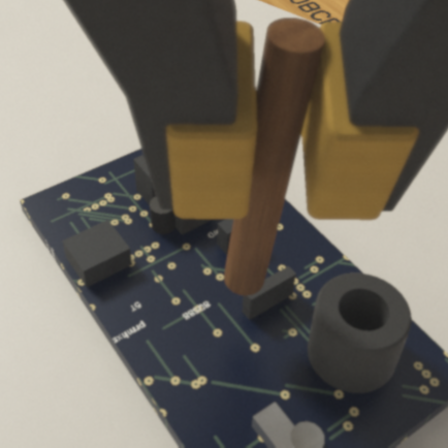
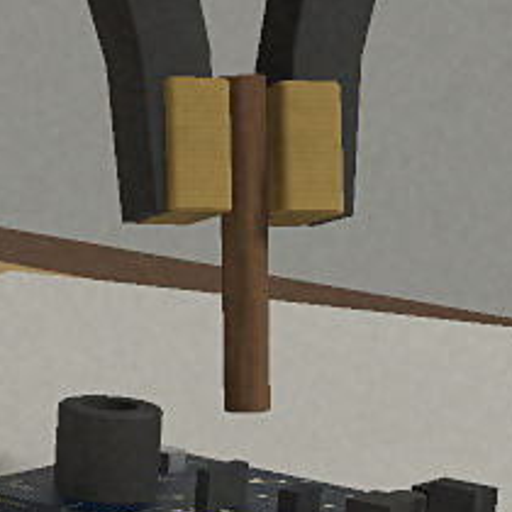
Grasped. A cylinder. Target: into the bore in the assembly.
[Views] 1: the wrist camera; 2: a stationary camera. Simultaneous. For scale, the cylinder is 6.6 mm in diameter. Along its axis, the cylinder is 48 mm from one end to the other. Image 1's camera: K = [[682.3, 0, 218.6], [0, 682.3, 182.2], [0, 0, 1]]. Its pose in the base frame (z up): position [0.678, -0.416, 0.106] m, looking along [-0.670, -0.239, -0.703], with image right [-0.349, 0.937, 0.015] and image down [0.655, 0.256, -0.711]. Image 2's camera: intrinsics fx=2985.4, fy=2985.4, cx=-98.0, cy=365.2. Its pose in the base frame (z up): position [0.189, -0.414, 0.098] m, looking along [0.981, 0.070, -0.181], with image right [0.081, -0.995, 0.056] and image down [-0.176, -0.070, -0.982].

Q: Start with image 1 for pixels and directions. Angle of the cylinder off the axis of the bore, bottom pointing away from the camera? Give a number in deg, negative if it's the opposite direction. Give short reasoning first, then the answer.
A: Bottom at [244, 278]
30 mm back along its center line: [271, 147]
If it were straight, that would be at [253, 139]
The difference has a component of 4.5 px towards the camera
At about 5.07 px/mm, that's 4.5 / 5.07 = 0.9 mm
Its top leans asin(0.9 / 30) = 2° that way, so its bottom points away from the camera
So: 2
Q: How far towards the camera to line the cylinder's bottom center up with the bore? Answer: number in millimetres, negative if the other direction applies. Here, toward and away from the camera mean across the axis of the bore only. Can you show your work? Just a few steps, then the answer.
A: Image 1: bottom at [244, 278], bore at [363, 309]
Image 2: bottom at [247, 409], bore at [110, 405]
Let g be the gap along the axis, d the offset away from image 1's camera, and s the offset to the right in image 1
s ≈ -19.6 mm
In image 1 it looks -1.0 mm out along the axis: 0.6 g + 0.79 d + 0.12 s = -1.0
In image 2 it looks 0.7 mm out along the axis: 0.98 g - 0.19 d - 0.03 s = 0.7
Solving: g = 0.4 mm, d = 1.4 mm
So: 1.4
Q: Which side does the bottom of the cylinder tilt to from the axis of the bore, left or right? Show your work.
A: Bottom at [244, 278]
30 mm back along its center line: [271, 147]
If it were straight, that would be at [253, 139]
The difference has a component of 19.9 px right
At about 7.58 px/mm, that's 19.9 / 7.58 = 2.6 mm
Its top leans asin(2.6 / 30) = 5° that way, so its bottom points left
So: Left
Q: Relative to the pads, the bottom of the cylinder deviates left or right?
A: Left
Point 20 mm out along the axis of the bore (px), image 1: [387, 224]
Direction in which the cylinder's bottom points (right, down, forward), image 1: [-0.09, 0.67, 0.73]
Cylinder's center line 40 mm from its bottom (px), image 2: [242, 131]
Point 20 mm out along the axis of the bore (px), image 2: [120, 267]
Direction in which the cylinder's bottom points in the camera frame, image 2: [0.03, 0.99, 0.16]
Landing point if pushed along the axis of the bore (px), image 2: [246, 412]
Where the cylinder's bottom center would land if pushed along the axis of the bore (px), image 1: [244, 280]
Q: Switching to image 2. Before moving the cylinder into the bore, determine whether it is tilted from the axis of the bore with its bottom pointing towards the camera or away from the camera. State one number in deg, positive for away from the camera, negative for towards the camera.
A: -1
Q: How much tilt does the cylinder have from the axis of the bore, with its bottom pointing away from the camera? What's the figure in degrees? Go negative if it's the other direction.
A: -1
